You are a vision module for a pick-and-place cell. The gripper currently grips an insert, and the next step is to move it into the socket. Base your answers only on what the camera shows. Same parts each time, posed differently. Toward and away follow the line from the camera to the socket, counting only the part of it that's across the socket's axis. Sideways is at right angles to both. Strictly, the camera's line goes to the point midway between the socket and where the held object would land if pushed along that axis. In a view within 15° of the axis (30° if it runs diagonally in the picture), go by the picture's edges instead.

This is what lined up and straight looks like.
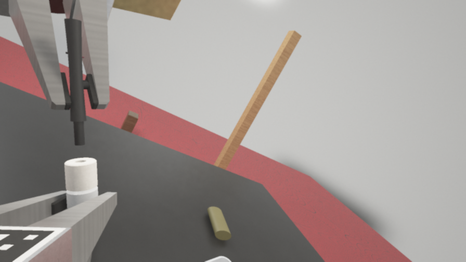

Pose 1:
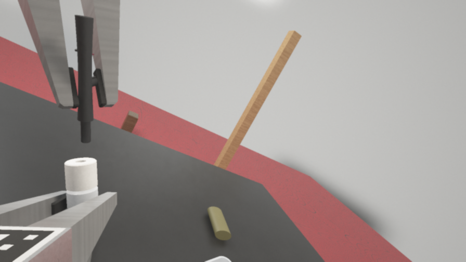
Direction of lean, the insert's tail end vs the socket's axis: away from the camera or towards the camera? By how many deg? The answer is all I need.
16° towards
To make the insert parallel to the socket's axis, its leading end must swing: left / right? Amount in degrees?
2° right
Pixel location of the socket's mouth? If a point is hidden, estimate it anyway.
(80, 161)
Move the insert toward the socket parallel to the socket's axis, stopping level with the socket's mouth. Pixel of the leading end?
(86, 160)
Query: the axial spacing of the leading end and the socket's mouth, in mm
8

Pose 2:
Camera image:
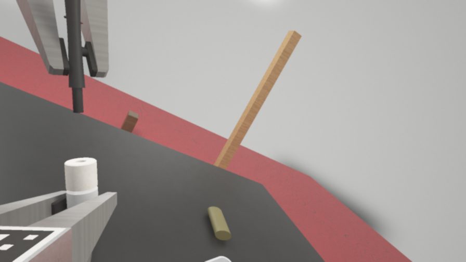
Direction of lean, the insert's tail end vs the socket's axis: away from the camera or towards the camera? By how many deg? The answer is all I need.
0°
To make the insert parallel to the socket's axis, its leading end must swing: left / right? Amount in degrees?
0°
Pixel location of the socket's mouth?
(80, 161)
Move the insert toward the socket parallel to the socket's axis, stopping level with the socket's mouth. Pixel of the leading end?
(81, 161)
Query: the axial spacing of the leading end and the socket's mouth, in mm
20

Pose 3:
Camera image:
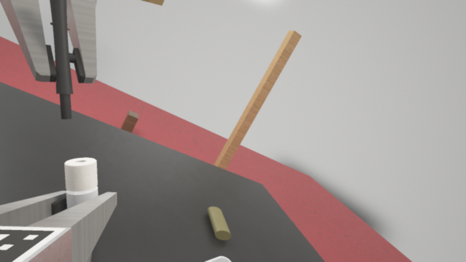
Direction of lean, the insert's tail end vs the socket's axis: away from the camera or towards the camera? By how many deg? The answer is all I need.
2° away
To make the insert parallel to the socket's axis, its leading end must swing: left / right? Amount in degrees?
1° left
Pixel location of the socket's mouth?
(80, 161)
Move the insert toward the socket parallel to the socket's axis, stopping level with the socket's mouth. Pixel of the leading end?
(69, 161)
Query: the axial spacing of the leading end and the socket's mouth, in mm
17

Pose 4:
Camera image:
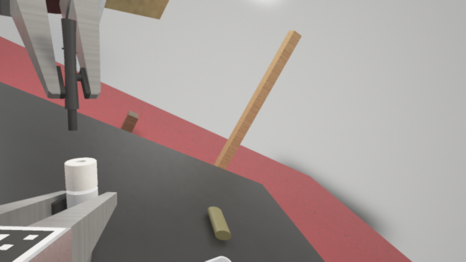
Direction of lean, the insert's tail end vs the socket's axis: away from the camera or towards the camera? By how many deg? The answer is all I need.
0°
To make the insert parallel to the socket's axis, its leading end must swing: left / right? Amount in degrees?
1° right
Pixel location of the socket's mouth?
(80, 161)
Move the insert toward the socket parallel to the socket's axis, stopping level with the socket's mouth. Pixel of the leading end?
(74, 152)
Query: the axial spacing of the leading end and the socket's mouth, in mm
10

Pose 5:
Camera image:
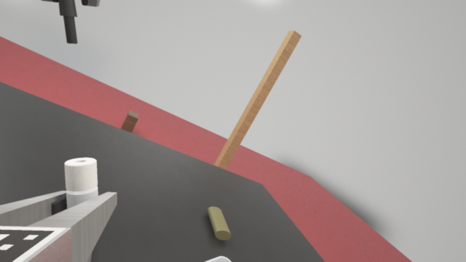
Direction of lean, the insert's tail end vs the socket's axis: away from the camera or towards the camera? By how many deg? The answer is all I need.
11° towards
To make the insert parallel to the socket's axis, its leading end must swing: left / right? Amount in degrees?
4° left
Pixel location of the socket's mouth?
(80, 161)
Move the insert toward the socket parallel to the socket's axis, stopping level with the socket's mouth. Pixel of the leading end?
(78, 159)
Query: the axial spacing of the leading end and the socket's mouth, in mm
46

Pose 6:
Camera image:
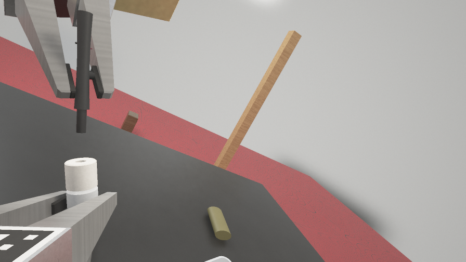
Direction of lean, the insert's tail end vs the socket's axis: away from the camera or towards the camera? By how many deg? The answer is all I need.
1° away
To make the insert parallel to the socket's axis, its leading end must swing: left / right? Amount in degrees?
4° right
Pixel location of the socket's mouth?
(80, 161)
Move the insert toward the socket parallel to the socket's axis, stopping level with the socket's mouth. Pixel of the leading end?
(82, 159)
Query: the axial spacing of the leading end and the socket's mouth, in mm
11

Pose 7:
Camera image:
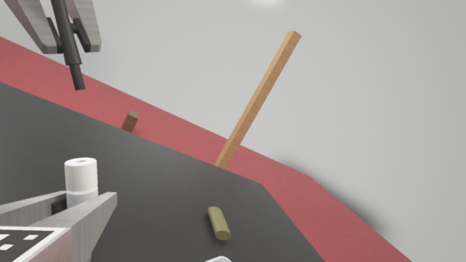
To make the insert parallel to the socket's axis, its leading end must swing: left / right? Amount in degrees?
10° left
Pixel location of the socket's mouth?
(80, 161)
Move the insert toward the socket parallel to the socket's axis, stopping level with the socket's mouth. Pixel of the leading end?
(84, 160)
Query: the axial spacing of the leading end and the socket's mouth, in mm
29
